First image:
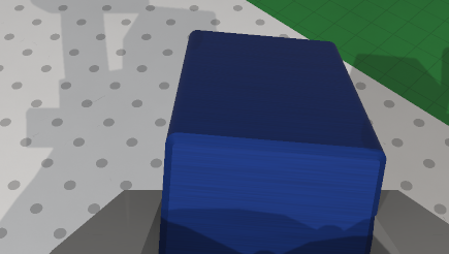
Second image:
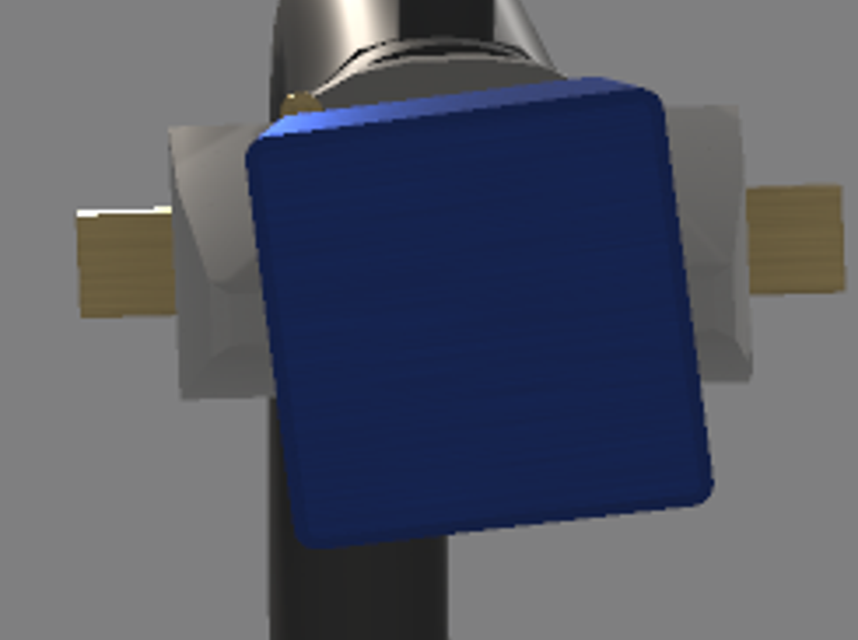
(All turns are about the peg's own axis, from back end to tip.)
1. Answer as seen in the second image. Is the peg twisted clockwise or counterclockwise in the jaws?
counterclockwise

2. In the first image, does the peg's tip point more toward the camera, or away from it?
away
